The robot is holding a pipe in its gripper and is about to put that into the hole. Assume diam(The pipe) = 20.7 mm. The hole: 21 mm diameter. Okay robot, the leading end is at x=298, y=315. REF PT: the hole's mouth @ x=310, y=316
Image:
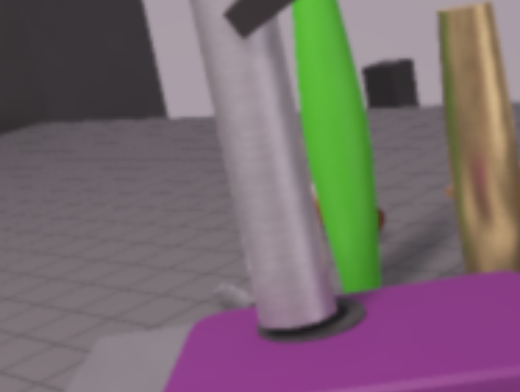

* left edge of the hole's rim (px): x=272, y=323
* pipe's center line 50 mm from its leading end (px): x=259, y=129
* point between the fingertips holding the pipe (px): x=222, y=23
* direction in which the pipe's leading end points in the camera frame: [0.21, 0.95, 0.23]
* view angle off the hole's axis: 70 degrees
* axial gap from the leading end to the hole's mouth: 3.0 mm
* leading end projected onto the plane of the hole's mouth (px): x=300, y=326
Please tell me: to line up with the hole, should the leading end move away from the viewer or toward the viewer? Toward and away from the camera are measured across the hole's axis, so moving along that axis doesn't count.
away
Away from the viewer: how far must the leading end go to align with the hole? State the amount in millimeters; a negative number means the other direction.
5.6
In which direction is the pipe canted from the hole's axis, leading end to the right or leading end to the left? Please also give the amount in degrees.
right, 1 degree
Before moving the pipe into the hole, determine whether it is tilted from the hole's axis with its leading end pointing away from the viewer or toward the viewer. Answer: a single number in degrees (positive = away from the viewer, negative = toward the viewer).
-5
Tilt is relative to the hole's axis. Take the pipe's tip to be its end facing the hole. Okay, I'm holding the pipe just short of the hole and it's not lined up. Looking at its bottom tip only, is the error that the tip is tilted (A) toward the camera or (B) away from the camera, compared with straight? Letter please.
A
